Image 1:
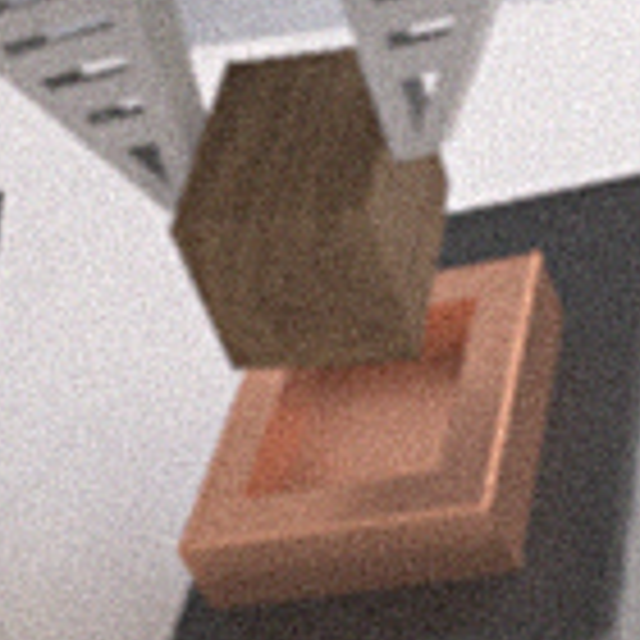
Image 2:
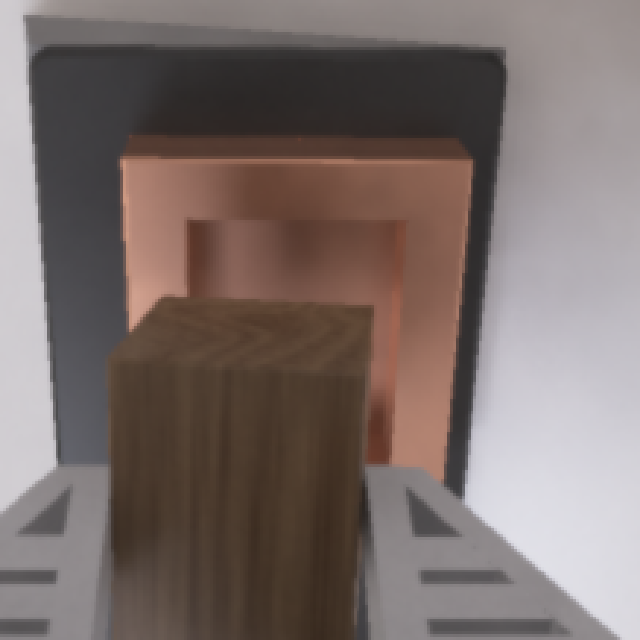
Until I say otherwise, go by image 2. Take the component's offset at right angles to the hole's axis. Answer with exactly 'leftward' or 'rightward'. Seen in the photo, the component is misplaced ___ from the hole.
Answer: leftward
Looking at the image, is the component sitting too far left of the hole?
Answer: Yes
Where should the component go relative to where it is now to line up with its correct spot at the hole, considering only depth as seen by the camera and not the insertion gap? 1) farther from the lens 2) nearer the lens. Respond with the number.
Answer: 2
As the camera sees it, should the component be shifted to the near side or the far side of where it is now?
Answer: the near side
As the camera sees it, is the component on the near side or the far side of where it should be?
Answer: the far side
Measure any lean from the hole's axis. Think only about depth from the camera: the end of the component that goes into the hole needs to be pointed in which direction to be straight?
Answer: Toward the camera
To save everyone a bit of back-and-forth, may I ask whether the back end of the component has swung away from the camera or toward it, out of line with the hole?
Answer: Toward
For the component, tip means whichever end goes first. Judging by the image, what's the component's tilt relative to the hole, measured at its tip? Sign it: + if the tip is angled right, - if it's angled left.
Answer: 7.8°
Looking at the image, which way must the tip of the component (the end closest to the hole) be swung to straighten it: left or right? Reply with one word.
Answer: left
